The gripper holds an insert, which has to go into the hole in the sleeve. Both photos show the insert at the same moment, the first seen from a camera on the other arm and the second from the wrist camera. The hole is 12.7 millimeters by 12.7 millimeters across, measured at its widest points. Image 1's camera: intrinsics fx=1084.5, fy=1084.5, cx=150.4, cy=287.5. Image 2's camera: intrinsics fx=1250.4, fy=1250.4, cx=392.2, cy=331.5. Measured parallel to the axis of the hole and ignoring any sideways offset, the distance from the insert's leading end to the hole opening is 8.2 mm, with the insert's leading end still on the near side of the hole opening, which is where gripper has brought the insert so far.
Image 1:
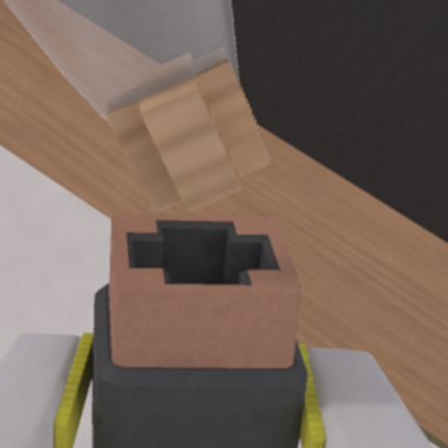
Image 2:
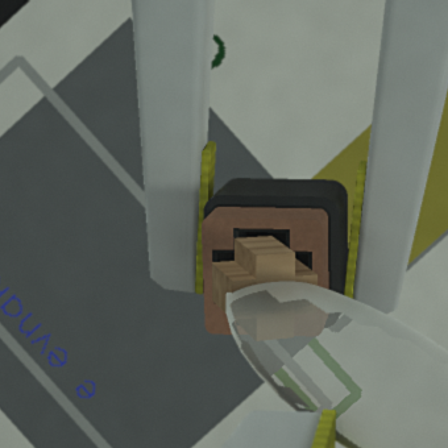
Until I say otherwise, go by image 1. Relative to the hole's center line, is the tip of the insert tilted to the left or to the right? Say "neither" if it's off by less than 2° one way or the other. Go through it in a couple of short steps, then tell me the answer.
Tip at [211, 178]
10 mm back along its center line: [164, 78]
If it were straight, that would be at [219, 68]
The difference has a component of 53.6 px to the left
At about 11.8 px/mm, that's 53.6 / 11.8 = 4.5 mm
Its back end leans asin(4.5 / 10) = 27° that way, so its tip points to the right
Answer: right
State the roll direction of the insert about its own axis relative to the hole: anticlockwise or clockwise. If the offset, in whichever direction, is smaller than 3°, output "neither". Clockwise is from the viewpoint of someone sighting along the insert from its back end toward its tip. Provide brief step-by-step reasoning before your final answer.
Across its tip, its midline runs from [156, 202] to [266, 154]
Matched to the hole, that would run from [157, 202] to [265, 154]
So it's rolled about 2° clockwise
Answer: neither
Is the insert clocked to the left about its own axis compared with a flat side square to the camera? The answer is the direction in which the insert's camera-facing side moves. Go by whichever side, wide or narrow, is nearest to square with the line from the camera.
yes
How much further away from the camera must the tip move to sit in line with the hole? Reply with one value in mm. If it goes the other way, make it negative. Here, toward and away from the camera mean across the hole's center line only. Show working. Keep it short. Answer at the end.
Image 1: tip at [211, 178], hole at [201, 250]
Image 2: tip at [251, 277], hole at [262, 277]
Let g be the gap along the axis, d the offset away from image 1's camera, and s the offset to the right in image 1
s ≈ 0.4 mm
In image 1 it looks 6.5 mm out along the axis: 0.9 g + 0.43 d = 6.5
In image 2 it looks 0.7 mm out along the axis: 0.29 g + 0.87 d + 0.39 s = 0.7
Solving: g = 8.2 mm, d = -2.1 mm
Answer: +2.1
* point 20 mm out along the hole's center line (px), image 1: [216, 40]
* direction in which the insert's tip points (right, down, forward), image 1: [0.42, 0.81, 0.42]
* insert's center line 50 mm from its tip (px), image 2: [409, 409]
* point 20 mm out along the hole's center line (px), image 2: [237, 318]
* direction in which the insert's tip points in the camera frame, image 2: [-0.40, -0.29, 0.87]
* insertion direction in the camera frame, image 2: [0.06, -0.29, 0.96]
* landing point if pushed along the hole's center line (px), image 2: [261, 262]
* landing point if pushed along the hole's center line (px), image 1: [204, 261]
